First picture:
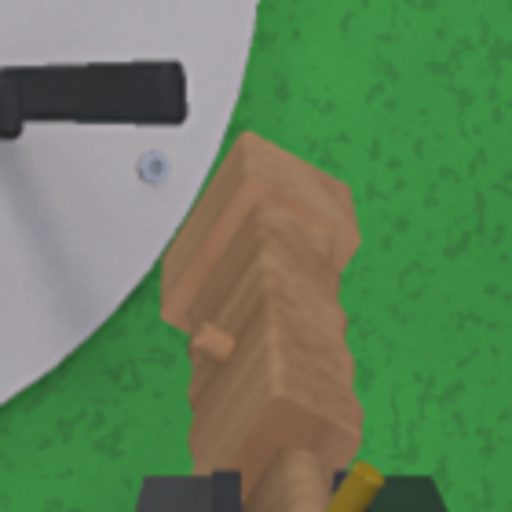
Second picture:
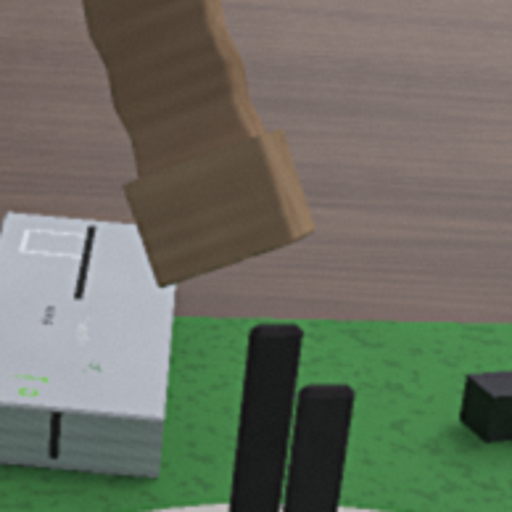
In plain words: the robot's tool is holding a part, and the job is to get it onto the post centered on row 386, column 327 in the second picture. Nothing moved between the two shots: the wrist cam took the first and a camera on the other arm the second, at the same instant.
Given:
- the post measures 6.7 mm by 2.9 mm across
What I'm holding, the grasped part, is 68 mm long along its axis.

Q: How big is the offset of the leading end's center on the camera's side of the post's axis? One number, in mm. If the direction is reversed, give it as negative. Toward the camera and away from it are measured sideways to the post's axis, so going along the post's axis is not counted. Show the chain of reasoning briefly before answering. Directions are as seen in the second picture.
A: The second picture: leading end at x=238, y=259, post at x=327, y=386
The first picture: leading end at x=255, y=225, post at x=176, y=92
Let g be the gap along the axis, d the offset away from the second picture's camera, and s the offset to the right in the second picture
s ≈ -11.3 mm
In the second picture it looks 11.9 mm out along the axis: 0.92 g + 0.4 d + 0.01 s = 11.9
In the first picture it looks 7.3 mm out along the axis: 0.4 g - 0.87 d + 0.28 s = 7.3
Solving: g = 15.2 mm, d = -5.0 mm
Final answer: 5.0
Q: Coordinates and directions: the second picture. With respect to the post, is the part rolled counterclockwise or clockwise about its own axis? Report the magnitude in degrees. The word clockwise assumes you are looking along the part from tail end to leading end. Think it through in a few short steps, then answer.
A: Across its leading end, its midline runs from x=171, y=282 to x=306, y=236
Matched to the post, that would run from x=170, y=284 to x=305, y=235
So it's rolled about 30° clockwise
Final answer: 30 degrees clockwise
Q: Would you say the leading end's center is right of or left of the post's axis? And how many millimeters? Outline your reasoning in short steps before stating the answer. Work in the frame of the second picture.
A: Leading end at x=238, y=259, post at x=327, y=386
Gap along the axis ≈ 15.3 mm
Pushed straight on, it lands at x=223, y=392
Its miss has a component of 102.4 px left
Scale that way ≈ 9.05 px/mm
Offset = 102.4 / 9.05 = 11.3 mm
Final answer: 11.3 mm left
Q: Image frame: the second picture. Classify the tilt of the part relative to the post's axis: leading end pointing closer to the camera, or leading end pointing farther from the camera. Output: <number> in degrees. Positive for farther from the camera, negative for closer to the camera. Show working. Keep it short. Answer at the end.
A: If it were straight, the part would be seen about 70° from end-on
It's seen about 88° from end-on
Its tail end leans 88 - 70 = 18° farther from the camera, so its leading end points closer to the camera
Final answer: -18
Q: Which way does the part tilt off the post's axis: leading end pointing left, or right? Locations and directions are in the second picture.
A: right
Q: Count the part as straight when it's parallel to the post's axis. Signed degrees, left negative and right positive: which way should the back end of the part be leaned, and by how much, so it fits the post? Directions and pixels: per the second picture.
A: +26°
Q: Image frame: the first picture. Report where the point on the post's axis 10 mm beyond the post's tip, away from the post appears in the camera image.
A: x=218, y=92
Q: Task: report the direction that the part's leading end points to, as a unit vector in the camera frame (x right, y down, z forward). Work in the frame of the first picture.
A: [0.00, -0.24, 0.97]
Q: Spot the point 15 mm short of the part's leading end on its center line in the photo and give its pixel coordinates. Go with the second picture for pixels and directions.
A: x=191, y=122
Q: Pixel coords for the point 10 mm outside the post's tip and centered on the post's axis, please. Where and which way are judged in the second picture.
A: x=339, y=302
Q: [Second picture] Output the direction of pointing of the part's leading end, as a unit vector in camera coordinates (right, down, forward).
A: [0.33, 0.92, 0.19]
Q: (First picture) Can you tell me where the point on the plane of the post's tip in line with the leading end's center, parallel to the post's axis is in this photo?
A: x=188, y=217
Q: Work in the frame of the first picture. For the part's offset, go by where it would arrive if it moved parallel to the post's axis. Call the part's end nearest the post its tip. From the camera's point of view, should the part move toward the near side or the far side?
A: Toward the near side.
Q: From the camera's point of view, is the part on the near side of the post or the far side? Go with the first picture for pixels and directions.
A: The far side.
